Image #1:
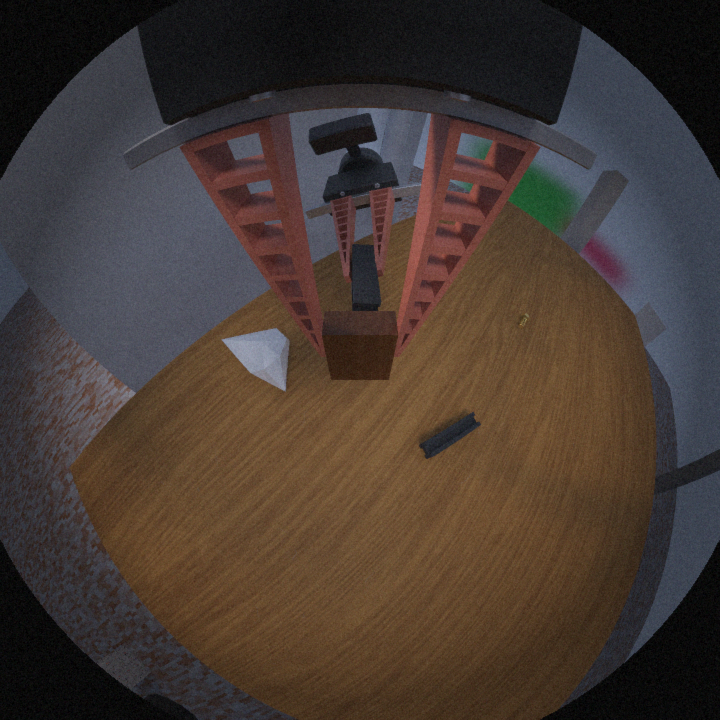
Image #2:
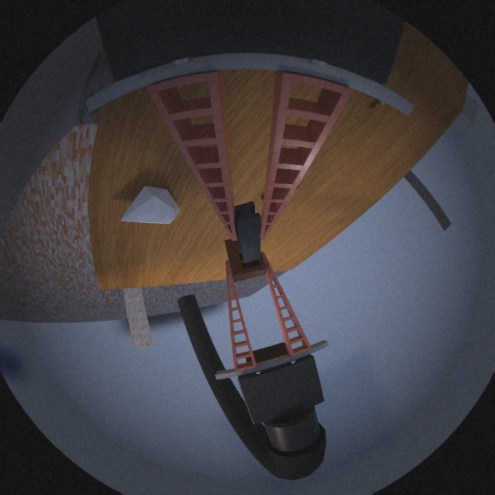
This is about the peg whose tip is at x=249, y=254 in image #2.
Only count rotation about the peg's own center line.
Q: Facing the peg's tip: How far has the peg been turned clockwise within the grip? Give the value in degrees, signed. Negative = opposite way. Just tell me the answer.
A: +19
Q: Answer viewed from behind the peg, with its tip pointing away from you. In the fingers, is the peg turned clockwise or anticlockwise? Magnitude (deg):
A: 19 deg anticlockwise
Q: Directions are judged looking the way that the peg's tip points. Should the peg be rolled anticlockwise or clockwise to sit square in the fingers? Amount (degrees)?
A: 19 deg clockwise
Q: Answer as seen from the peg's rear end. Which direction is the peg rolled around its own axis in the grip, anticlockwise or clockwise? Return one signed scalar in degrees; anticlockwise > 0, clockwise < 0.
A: +19
